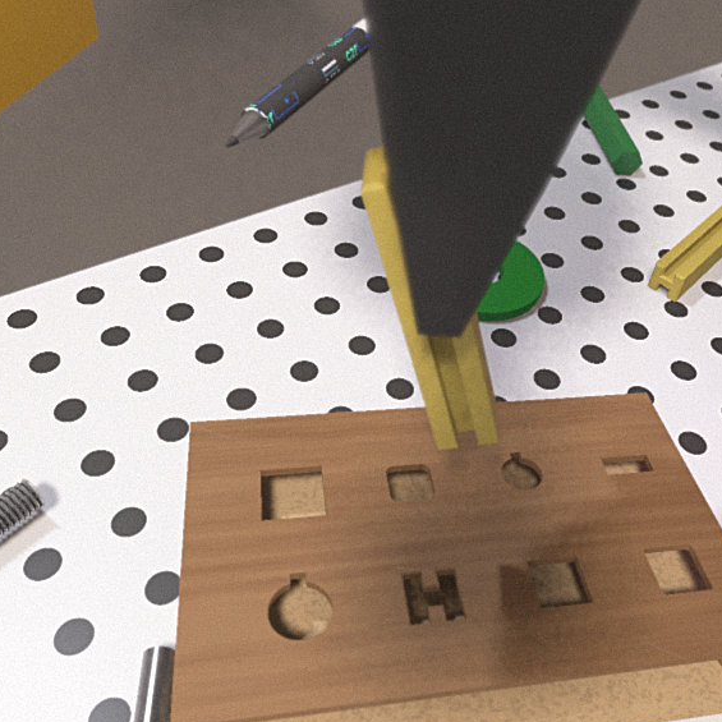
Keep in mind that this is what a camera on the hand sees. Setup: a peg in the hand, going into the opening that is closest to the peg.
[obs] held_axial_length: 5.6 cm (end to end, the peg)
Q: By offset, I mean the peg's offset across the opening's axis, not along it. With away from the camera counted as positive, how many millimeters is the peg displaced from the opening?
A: 8.8 mm
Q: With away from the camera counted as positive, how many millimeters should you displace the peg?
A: -8.8 mm
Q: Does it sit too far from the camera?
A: Yes.
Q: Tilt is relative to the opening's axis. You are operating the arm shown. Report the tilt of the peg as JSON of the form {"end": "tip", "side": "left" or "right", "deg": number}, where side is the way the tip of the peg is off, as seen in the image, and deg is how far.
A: {"end": "tip", "side": "right", "deg": 16}
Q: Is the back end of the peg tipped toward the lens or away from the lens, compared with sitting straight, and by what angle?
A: Toward the lens, 6°
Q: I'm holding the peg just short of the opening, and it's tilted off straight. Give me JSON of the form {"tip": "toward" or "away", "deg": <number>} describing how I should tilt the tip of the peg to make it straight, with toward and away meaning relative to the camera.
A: {"tip": "toward", "deg": 6}
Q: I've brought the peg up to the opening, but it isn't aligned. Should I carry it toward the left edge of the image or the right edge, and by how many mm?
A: The left edge, 0.9 mm
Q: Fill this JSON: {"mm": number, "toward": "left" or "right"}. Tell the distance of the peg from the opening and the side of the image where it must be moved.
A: {"mm": 0.9, "toward": "left"}
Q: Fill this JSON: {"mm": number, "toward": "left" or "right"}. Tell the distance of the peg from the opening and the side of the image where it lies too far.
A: {"mm": 0.9, "toward": "right"}
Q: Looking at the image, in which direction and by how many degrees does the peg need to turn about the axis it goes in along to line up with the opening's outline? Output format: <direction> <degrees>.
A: counterclockwise 11
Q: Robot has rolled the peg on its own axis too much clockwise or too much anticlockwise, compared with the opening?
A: clockwise
